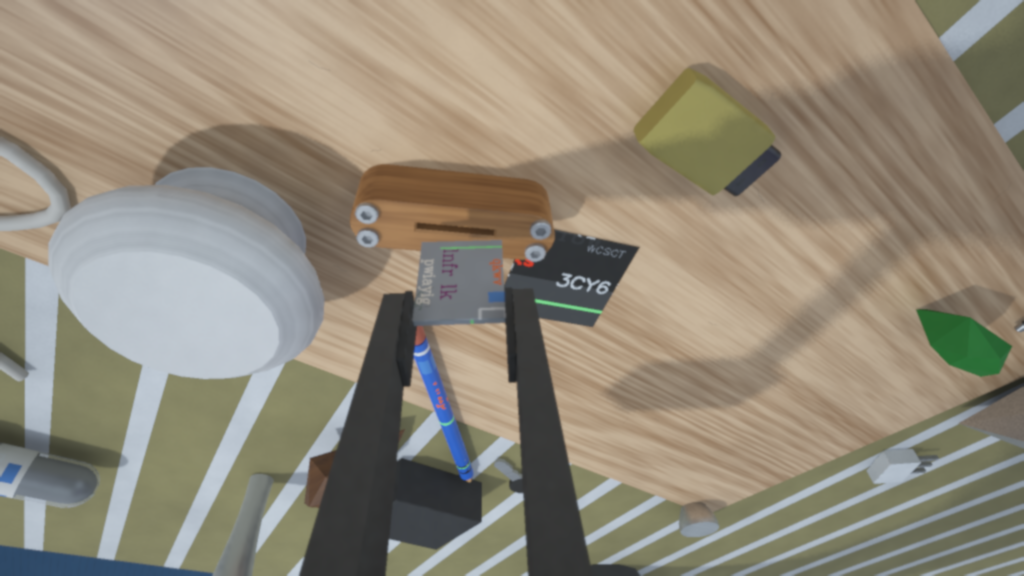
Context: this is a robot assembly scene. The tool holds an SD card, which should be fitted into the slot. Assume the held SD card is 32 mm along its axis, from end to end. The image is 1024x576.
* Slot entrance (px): (455, 230)
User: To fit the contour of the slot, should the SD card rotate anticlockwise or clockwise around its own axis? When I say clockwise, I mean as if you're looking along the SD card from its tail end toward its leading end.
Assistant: Clockwise
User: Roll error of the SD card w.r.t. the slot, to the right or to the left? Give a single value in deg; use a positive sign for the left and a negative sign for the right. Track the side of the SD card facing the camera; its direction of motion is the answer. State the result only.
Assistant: 8.8
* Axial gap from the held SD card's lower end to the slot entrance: 8.7 mm
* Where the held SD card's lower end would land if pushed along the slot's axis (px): (462, 225)
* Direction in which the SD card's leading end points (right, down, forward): [-0.04, -0.70, 0.71]
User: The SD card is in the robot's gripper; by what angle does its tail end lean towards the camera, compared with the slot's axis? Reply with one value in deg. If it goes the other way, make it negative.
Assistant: -0.3
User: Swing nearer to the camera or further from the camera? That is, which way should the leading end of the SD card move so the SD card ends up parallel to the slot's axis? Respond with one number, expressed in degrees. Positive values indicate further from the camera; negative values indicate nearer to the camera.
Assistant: 0.3
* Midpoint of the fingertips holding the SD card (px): (460, 302)
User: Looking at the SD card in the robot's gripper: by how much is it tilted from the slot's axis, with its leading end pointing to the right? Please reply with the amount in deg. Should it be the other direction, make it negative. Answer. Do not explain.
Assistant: 0.1
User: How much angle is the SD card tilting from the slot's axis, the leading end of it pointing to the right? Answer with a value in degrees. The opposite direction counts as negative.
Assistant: 0.1
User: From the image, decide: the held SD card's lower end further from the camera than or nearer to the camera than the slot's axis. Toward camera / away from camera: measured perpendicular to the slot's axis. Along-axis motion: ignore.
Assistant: Nearer
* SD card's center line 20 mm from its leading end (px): (460, 289)
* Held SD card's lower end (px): (462, 243)
